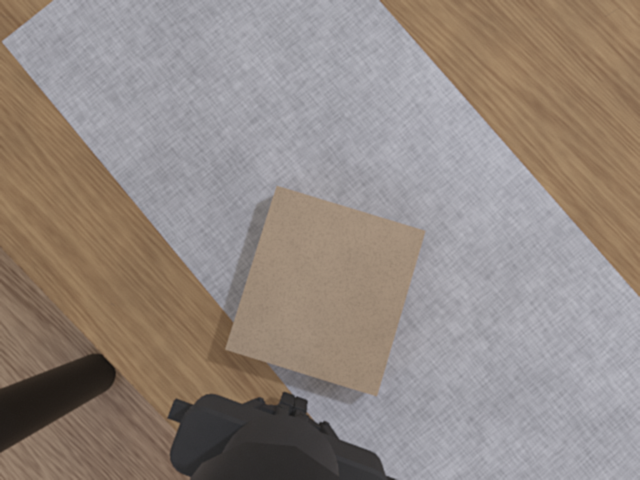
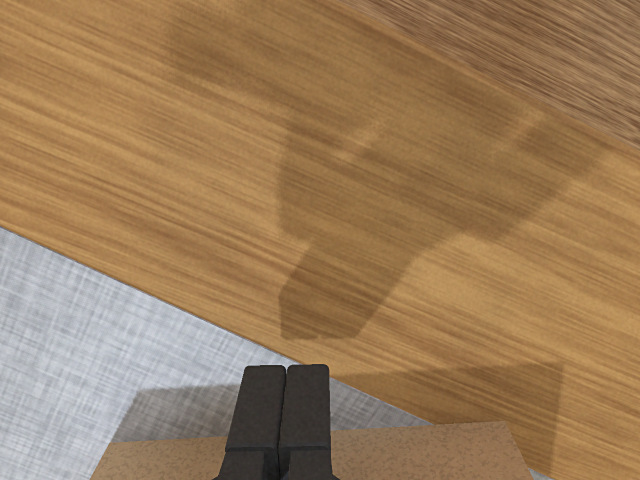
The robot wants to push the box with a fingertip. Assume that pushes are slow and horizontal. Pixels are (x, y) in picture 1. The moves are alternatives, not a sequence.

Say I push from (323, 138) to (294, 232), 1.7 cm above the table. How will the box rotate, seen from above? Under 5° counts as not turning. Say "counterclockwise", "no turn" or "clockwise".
counterclockwise

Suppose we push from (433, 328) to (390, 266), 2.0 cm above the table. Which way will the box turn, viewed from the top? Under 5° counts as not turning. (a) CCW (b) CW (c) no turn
a

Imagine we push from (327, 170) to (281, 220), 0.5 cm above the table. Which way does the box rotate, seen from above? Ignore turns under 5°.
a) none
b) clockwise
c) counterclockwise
c

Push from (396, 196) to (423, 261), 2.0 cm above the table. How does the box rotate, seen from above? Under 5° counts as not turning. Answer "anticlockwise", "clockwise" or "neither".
clockwise

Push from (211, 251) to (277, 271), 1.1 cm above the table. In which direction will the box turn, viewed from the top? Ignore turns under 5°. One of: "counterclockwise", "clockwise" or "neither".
neither

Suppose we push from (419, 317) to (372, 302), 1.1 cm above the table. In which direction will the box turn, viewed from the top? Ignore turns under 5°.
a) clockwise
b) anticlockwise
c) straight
c
